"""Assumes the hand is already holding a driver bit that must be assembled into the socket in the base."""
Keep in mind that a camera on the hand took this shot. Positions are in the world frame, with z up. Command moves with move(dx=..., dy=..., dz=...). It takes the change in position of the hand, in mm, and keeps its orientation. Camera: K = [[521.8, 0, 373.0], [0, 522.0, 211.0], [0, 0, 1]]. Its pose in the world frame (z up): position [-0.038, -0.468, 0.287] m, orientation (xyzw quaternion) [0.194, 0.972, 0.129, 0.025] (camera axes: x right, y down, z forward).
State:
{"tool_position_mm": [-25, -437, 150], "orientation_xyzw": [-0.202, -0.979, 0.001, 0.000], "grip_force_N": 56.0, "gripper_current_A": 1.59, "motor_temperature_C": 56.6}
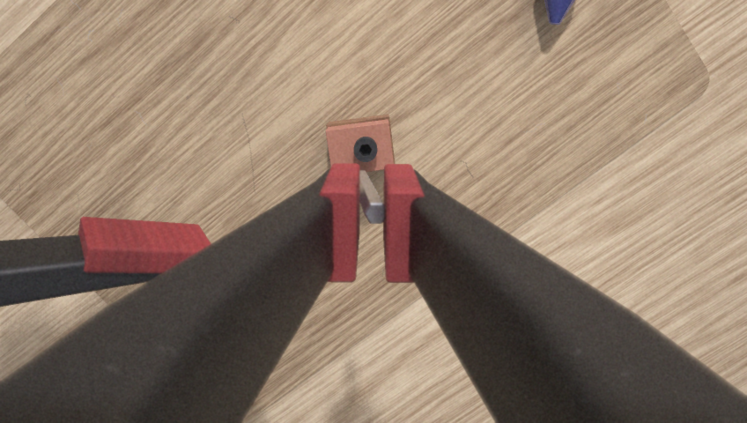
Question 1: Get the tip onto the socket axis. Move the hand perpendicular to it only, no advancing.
move(dx=1, dy=3, dz=0)
